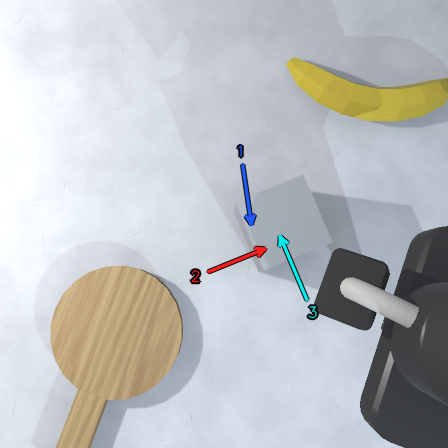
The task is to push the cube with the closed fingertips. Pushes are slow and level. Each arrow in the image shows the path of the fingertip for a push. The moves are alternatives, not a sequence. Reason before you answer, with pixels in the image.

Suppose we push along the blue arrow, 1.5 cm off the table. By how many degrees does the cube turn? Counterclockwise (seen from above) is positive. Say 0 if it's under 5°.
Center of mass: [279, 226]
Path: [242, 165] to [251, 223]
Looking along the push, its line passes 2.3 cm right of the center of mass.
Pushing on the right turns it counterclockwise.
Answer: 39

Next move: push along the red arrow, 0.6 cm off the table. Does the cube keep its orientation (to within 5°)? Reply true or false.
Center of mass: [279, 226]
Path: [208, 271] to [264, 249]
Looking along the push, its line passes 1.3 cm right of the center of mass.
Pushing on the right turns it counterclockwise.
Answer: false
